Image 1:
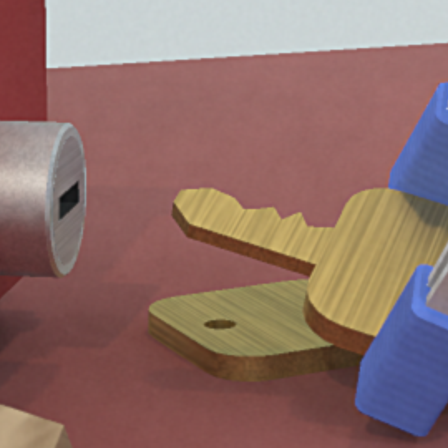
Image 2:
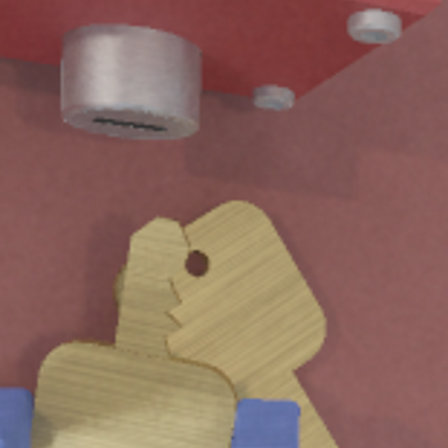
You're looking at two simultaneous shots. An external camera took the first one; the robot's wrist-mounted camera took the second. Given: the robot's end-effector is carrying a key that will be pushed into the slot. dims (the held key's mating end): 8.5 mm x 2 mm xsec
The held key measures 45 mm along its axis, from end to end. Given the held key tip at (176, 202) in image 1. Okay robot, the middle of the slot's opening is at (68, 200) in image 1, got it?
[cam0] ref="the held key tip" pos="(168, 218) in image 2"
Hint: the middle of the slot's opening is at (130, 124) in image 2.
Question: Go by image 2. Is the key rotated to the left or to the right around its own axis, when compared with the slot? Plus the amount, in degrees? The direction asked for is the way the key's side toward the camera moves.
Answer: left, 21°
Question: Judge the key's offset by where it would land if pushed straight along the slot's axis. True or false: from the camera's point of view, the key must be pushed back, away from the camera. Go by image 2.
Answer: False
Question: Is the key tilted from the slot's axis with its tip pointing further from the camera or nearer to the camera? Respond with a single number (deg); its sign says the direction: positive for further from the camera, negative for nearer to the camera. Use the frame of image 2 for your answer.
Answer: -14
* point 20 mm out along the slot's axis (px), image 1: (243, 206)
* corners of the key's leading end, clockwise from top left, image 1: (181, 189), (178, 203), (171, 215), (173, 201)
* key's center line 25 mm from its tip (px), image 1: (382, 268)
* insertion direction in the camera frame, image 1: [-0.99, -0.02, 0.10]
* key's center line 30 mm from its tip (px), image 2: (133, 434)
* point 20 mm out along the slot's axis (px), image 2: (125, 282)
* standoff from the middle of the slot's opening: 11.2 mm
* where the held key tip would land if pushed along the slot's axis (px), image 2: (171, 132)
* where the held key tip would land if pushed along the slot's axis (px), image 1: (81, 199)
